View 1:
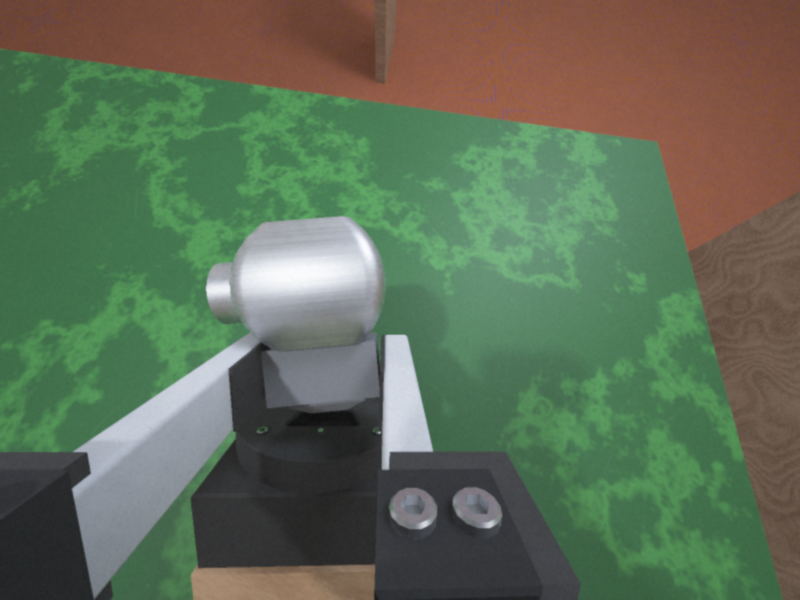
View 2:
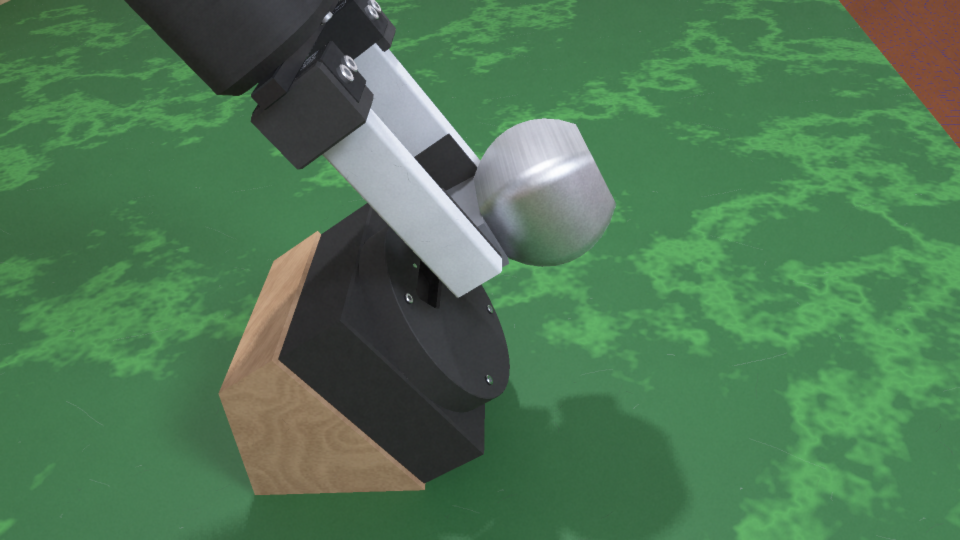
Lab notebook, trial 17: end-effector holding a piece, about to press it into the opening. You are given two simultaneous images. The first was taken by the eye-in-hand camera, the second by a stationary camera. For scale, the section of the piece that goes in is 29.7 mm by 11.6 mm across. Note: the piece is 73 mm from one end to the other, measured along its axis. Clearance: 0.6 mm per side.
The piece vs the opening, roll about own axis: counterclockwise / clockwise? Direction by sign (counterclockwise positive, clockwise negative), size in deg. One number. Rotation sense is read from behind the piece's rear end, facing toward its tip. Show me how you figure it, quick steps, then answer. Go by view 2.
Across its tip, its midline runs from [427, 243] to [435, 254]
Matched to the opening, that would run from [427, 243] to [435, 254]
So it's rolled about 0°
So: 0
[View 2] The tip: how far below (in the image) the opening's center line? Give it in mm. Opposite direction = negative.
-11.3
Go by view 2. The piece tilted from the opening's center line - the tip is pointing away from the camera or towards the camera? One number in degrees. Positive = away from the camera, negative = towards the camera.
-9
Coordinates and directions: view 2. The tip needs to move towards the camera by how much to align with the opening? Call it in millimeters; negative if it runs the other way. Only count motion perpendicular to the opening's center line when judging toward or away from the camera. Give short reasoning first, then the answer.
View 2: tip at [431, 248], opening at [430, 282]
View 1: tip at [330, 408], opening at [325, 416]
Let g be the gap along the axis, d the offset away from view 2's camera, and s the offset downward in view 2
s ≈ -11.3 mm
In view 2 it looks 7.4 mm out along the axis: 0.91 g + 0.41 d + 0.01 s = 7.4
In view 1 it looks 2.1 mm across the axis (right is positive): -0.79 d + 0.62 s = 2.1
Solving: g = 13.4 mm, d = -11.5 mm
So: -11.5
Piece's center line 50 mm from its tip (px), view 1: [318, 284]
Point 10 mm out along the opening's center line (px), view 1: [325, 396]
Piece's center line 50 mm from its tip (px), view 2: [542, 191]
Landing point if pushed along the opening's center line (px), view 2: [405, 265]
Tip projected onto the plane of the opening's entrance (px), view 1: [331, 438]
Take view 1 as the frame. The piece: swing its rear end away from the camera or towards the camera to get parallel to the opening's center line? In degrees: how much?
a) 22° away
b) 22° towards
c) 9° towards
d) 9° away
c
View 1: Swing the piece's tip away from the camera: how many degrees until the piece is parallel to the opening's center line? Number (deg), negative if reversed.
+9
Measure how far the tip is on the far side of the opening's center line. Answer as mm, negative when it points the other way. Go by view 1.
-16.0
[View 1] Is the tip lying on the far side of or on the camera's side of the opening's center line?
Camera's side
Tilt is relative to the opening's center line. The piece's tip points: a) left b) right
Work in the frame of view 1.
b
